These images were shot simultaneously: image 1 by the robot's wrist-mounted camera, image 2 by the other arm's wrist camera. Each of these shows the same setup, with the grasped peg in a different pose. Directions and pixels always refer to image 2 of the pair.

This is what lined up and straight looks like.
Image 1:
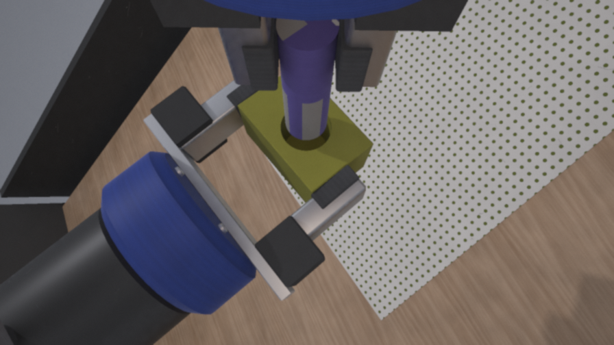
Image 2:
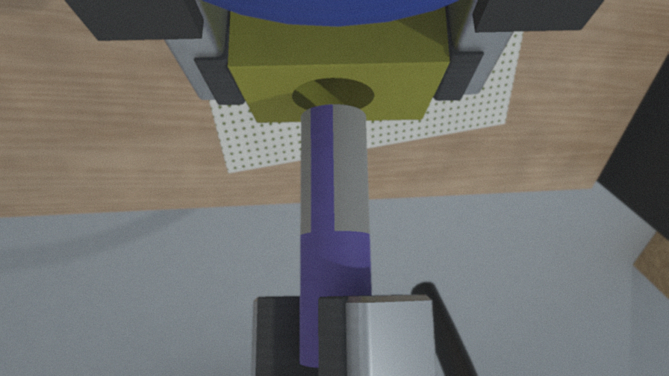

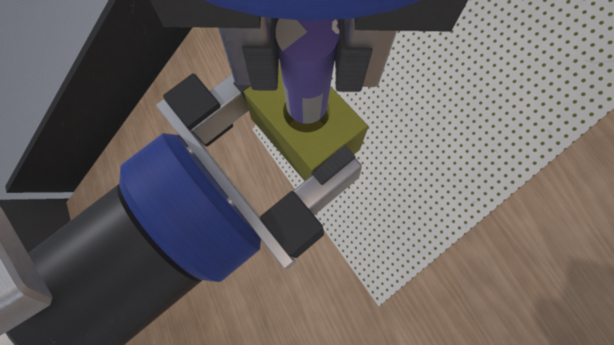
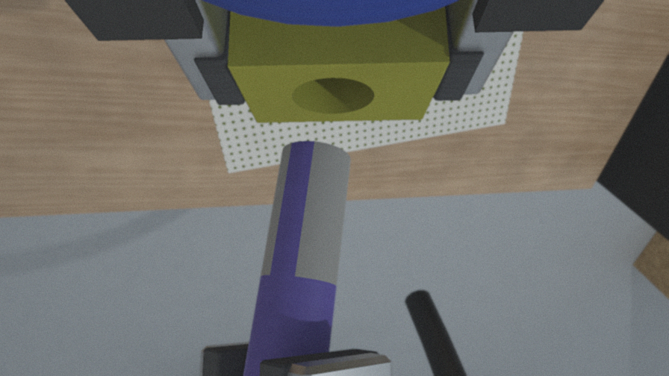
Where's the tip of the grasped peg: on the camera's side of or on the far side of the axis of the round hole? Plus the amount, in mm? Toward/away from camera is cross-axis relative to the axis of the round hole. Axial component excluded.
camera's side, 4.0 mm
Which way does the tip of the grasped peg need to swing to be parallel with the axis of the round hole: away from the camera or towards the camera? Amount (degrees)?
towards, 6°

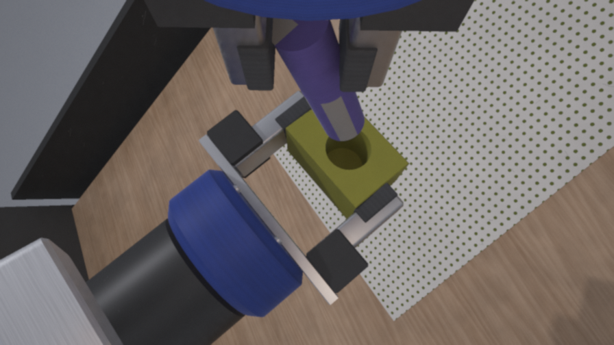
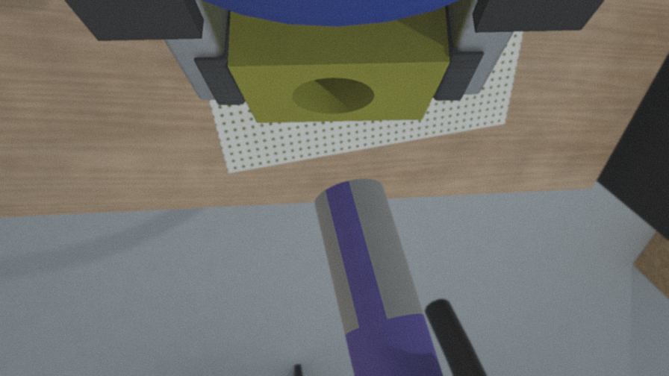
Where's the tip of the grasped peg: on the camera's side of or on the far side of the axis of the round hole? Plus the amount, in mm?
camera's side, 4.3 mm
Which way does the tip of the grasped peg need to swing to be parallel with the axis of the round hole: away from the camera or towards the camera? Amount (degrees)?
towards, 13°
